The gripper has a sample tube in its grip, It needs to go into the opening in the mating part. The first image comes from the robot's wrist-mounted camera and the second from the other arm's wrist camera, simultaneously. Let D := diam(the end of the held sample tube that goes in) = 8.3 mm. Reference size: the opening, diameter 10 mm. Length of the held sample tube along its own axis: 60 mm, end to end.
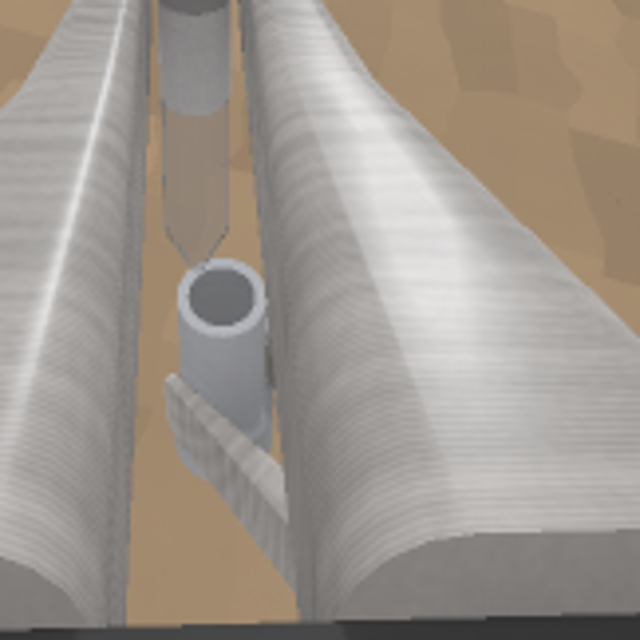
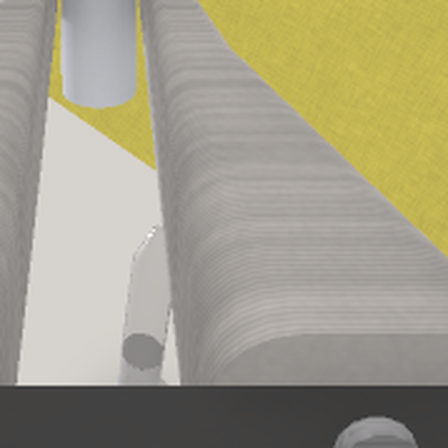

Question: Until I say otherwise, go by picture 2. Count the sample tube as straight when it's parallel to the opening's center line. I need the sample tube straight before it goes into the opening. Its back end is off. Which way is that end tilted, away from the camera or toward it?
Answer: Away from the camera.
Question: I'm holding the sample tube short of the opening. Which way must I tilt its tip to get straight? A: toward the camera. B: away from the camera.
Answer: B
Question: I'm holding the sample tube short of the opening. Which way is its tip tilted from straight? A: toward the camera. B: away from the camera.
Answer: A
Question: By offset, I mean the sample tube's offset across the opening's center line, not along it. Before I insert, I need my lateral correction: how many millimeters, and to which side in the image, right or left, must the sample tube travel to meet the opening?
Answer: 11.2 mm, left
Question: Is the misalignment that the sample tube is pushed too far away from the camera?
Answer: No
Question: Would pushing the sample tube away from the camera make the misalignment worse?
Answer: No
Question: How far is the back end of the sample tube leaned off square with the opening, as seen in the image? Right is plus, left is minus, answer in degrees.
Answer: -5°
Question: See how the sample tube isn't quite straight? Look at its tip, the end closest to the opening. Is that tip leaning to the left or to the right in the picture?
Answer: Right
